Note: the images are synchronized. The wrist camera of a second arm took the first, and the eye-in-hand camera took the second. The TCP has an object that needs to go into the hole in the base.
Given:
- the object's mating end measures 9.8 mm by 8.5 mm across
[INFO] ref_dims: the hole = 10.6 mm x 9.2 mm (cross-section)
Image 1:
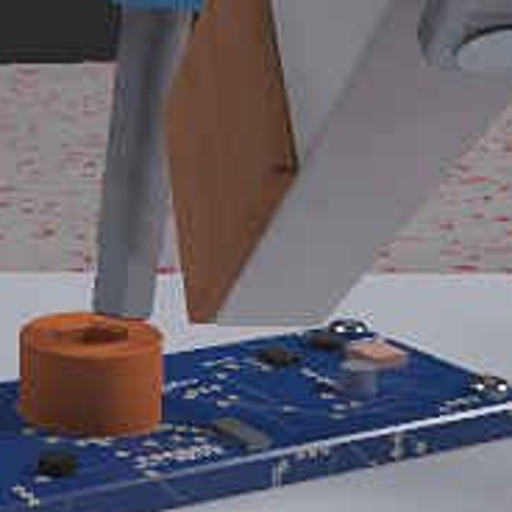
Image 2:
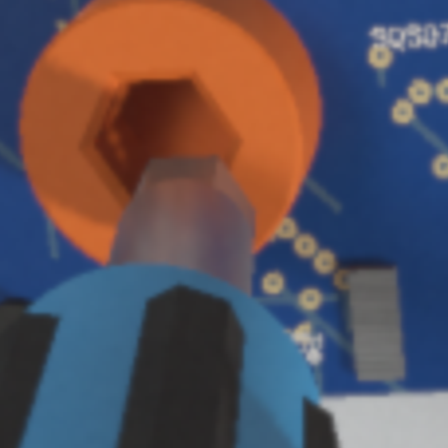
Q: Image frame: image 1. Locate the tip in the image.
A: (121, 313)

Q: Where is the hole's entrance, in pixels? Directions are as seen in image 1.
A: (91, 332)

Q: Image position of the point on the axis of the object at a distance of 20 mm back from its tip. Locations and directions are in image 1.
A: (136, 182)

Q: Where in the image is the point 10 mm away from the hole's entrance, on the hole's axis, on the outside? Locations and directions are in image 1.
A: (92, 268)

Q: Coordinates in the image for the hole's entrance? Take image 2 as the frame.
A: (160, 144)

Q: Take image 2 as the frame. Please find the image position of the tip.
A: (190, 212)

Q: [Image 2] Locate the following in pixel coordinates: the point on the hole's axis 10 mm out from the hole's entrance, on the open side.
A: (137, 176)

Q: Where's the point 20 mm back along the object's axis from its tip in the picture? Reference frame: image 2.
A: (177, 287)

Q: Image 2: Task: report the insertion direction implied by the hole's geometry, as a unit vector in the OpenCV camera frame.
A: [0.02, -0.44, 0.90]

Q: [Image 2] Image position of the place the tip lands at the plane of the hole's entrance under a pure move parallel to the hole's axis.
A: (198, 199)

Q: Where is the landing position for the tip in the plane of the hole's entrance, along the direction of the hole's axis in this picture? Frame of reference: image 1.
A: (120, 337)

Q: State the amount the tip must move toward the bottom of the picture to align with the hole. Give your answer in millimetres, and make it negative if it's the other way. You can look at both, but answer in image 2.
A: -4

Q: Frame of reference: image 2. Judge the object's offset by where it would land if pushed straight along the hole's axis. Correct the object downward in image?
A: No

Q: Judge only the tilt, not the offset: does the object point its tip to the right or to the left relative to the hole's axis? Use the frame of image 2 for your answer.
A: left

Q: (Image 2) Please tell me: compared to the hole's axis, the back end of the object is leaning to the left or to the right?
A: right

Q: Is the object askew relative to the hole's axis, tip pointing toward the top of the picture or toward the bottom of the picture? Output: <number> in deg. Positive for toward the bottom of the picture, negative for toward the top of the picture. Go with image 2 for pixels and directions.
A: 0.3

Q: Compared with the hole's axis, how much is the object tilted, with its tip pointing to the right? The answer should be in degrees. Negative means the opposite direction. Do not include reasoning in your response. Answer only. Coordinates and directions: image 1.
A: -5.4

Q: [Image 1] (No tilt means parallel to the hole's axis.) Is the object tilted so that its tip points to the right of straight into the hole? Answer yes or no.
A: no
